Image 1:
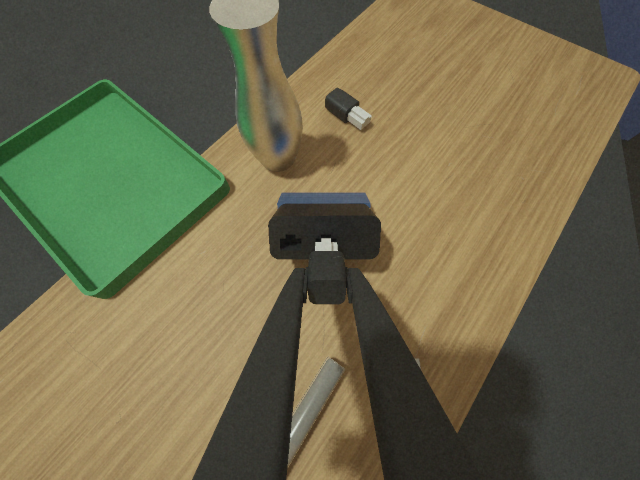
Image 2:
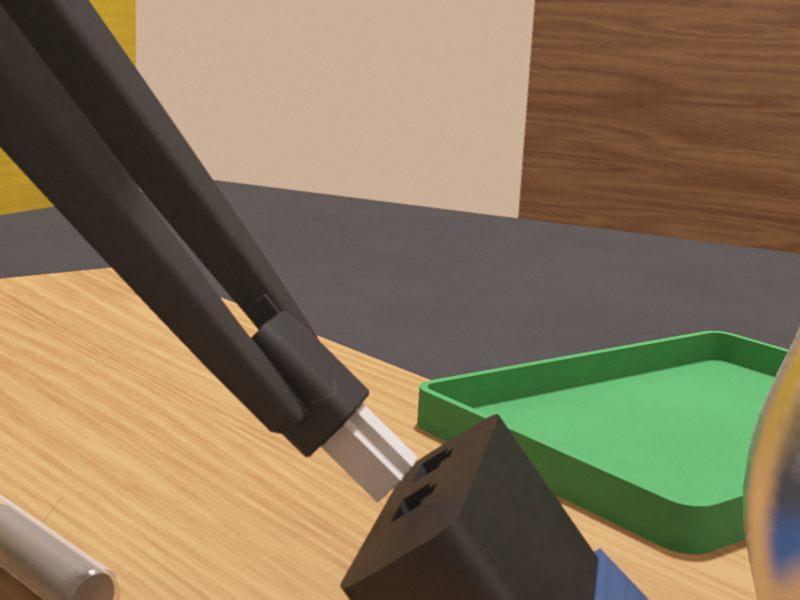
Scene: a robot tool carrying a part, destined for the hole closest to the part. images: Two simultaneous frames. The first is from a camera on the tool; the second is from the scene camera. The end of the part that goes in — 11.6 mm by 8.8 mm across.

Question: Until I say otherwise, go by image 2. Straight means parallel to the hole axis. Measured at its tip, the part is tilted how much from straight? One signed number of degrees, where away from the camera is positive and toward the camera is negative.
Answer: -5°
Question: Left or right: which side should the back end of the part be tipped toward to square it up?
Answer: Right
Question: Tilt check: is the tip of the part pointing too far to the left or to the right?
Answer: right
